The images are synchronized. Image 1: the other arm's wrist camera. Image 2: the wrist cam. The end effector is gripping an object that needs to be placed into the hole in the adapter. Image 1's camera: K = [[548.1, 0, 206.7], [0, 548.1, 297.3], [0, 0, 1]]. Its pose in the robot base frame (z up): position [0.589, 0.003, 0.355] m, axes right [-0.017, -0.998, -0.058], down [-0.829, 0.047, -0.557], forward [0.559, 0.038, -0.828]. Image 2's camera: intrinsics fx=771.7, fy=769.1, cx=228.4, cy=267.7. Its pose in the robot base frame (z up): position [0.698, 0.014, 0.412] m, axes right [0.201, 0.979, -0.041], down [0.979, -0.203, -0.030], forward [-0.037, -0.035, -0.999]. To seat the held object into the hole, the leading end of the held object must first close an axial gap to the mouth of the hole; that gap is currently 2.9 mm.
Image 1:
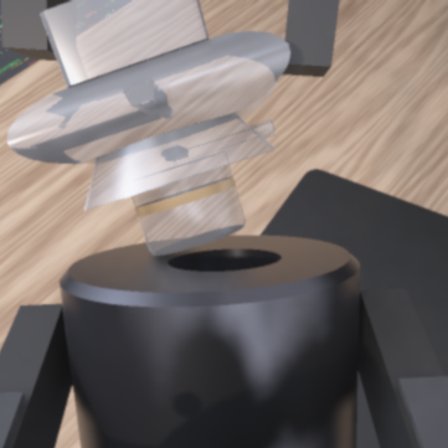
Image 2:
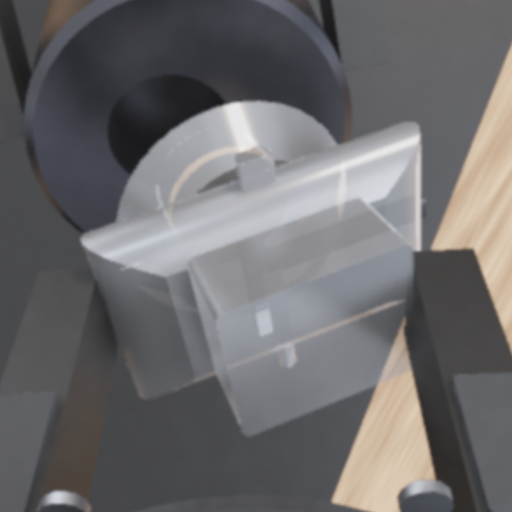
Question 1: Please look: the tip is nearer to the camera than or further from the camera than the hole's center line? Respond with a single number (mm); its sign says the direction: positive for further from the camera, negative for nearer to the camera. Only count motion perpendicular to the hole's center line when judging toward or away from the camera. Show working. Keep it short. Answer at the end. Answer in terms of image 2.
Image 2: tip at [211, 178], hole at [171, 134]
Image 1: tip at [198, 239], hole at [224, 259]
Let g be the gap along the axis, d the offset away from image 2's camera, and s the offset to the right in image 2
s ≈ 6.9 mm
In image 2 it looks 9.6 mm out along the axis: 0.48 g + 0.88 d - 0.04 s = 9.6
In image 1 it looks 4.9 mm out along the axis: 0.98 g + 0.19 d + 0.02 s = 4.9
Solving: g = 3.0 mm, d = 9.6 mm
So: 9.6
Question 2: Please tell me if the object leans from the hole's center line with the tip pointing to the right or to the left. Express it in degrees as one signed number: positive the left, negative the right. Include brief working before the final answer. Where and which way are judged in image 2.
Tip at [211, 178]
50 mm back along its center line: [315, 332]
If it were straight, that would be at [238, 349]
The difference has a component of 79.2 px to the right
At about 6.44 px/mm, that's 79.2 / 6.44 = 12.3 mm
Its rear end leans asin(12.3 / 50) = 14° that way, so its tip points to the left
So: 14
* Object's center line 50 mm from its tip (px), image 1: [130, 21]
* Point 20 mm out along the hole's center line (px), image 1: [219, 166]
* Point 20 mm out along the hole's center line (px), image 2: [175, 187]
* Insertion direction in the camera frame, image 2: [-0.10, -0.62, 0.78]
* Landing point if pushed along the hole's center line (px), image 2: [210, 171]
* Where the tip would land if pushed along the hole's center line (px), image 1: [199, 251]
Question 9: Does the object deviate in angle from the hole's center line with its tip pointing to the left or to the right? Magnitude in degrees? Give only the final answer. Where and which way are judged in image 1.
Right, 14 deg
